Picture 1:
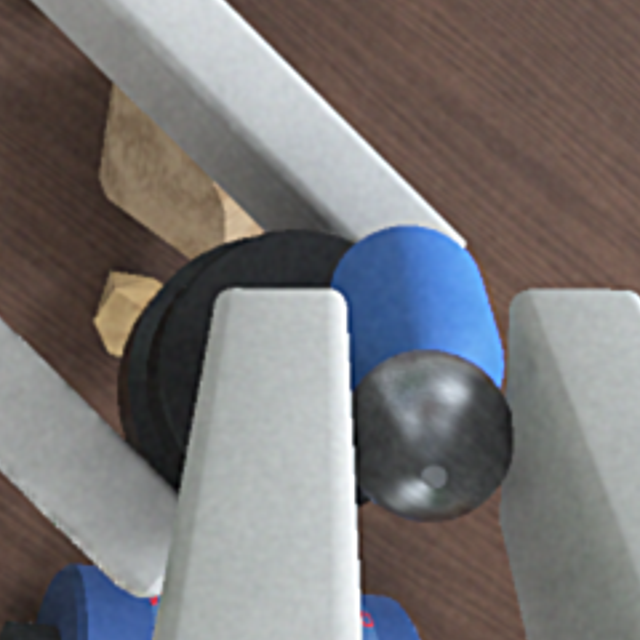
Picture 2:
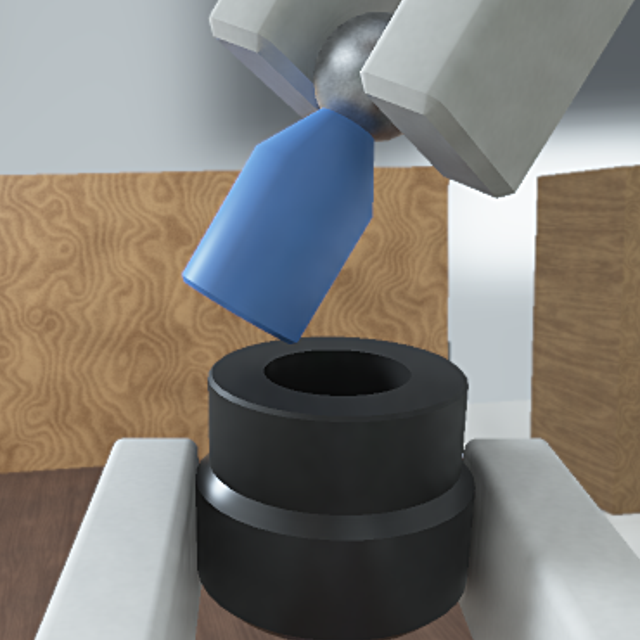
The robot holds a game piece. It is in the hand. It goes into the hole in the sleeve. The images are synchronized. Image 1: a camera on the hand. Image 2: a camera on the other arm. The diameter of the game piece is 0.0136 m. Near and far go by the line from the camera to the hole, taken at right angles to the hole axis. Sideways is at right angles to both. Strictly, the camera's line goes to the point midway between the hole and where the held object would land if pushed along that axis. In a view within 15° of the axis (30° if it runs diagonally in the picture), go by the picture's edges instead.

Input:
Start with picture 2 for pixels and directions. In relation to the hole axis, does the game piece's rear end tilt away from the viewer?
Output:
yes
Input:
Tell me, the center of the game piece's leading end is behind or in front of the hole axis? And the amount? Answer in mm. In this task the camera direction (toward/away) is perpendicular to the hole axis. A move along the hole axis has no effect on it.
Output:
1.2 mm behind
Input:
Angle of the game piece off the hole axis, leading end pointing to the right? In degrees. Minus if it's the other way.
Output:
-30
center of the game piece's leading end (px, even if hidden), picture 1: (405, 295)
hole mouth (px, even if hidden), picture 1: (303, 370)
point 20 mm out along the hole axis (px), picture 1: (362, 347)
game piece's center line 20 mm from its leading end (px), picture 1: (421, 393)
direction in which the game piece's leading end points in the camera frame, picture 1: [0.03, -0.31, 0.95]
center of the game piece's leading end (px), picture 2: (237, 312)
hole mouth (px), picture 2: (336, 371)
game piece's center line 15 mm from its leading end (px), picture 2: (313, 183)
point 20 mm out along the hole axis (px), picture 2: (343, 171)
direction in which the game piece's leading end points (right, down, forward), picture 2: [-0.51, 0.85, 0.10]
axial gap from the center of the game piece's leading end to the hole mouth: 5.7 mm
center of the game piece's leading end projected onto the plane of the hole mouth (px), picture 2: (238, 366)
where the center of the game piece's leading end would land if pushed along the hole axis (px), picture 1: (387, 304)
